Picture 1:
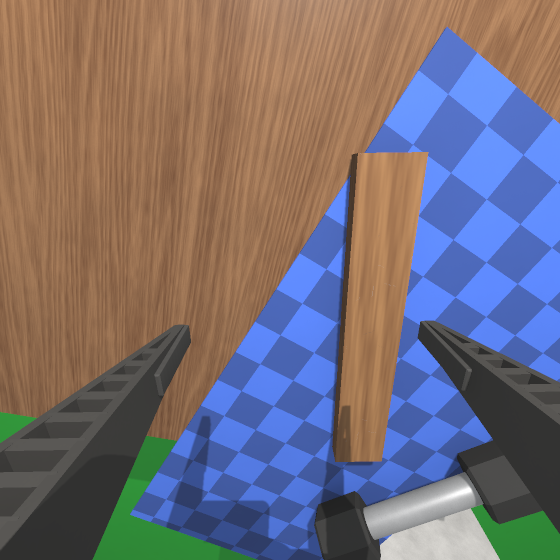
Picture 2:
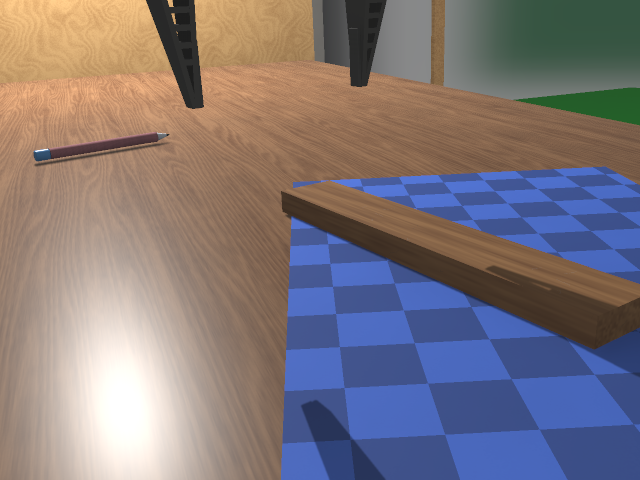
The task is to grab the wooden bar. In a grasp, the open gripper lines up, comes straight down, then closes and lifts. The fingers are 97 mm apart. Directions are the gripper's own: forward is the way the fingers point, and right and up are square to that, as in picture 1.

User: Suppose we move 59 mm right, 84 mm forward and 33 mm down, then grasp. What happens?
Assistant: It's held firmly, and lifts cleanly.

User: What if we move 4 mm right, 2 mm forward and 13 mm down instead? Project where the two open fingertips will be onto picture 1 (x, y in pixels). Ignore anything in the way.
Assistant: (204, 357) and (421, 353)

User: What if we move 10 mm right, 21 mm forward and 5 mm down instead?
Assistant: (223, 320) and (417, 316)

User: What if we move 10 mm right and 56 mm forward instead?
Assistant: (233, 284) and (393, 282)
